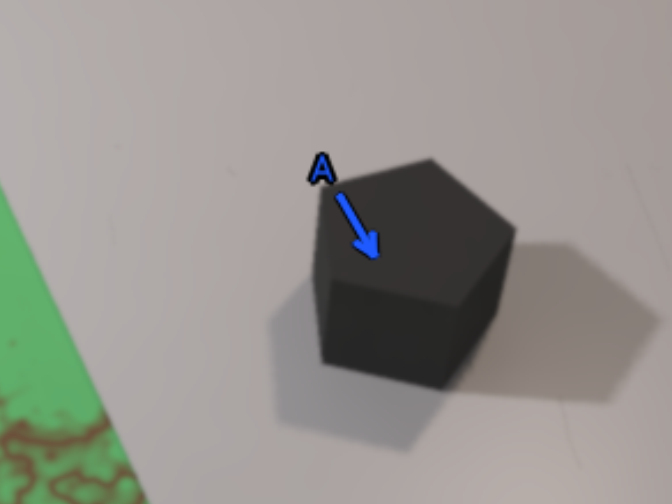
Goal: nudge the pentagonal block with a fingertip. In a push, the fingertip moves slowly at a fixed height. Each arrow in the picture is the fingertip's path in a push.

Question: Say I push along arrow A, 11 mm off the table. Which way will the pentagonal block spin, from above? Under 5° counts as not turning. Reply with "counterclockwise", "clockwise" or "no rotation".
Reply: no rotation

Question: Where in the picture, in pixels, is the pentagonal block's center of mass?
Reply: (404, 274)

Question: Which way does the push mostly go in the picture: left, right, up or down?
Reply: down
